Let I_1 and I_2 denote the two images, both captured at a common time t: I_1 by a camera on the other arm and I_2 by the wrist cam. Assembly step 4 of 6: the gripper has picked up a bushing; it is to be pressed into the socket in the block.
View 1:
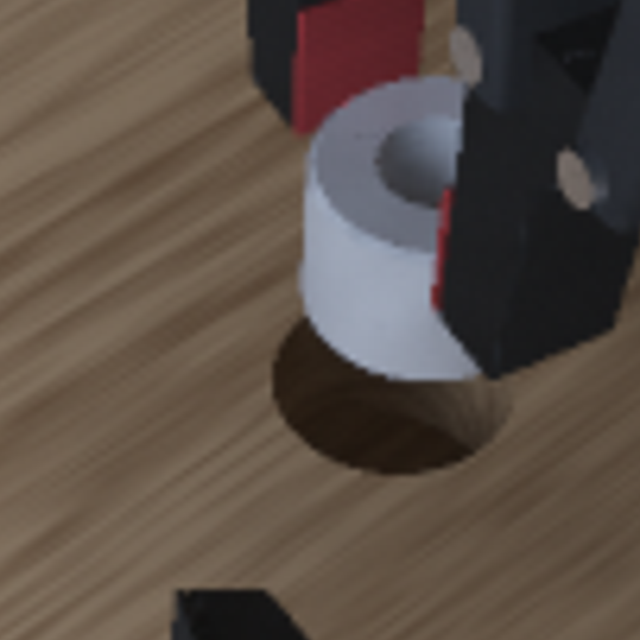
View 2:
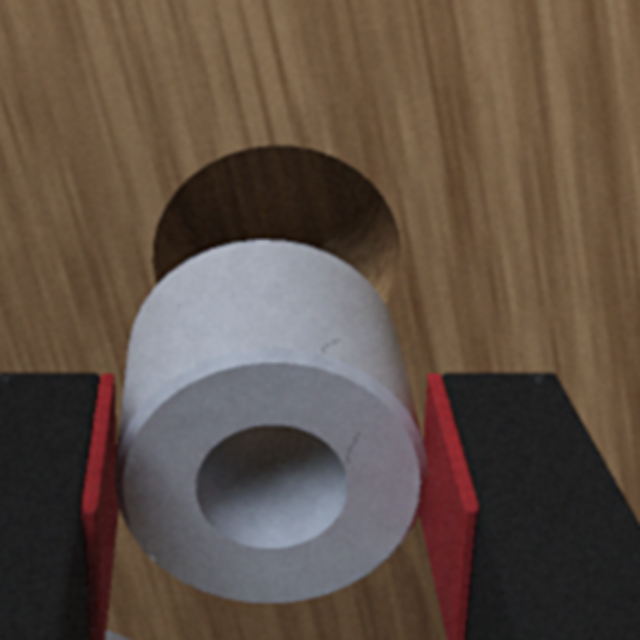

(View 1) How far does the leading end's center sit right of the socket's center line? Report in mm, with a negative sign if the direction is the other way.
2
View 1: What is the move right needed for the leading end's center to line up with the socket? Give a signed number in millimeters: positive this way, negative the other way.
-2
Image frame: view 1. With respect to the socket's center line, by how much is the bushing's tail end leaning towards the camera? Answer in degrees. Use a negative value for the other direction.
0
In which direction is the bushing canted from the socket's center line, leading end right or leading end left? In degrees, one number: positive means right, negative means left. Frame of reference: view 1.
0
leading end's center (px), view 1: (426, 286)
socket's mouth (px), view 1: (393, 379)
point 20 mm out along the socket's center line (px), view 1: (406, 244)
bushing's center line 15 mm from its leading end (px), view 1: (438, 175)
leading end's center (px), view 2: (263, 359)
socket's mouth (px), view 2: (276, 257)
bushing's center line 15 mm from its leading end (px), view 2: (270, 473)
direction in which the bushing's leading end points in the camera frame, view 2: [0.00, -0.34, 0.94]
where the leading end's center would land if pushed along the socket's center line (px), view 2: (258, 271)
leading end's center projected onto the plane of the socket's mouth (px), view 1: (415, 385)
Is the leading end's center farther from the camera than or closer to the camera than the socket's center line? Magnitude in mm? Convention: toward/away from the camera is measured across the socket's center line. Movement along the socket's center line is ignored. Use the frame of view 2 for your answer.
farther, 1 mm
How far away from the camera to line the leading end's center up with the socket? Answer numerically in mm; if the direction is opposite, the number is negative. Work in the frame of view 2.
-1
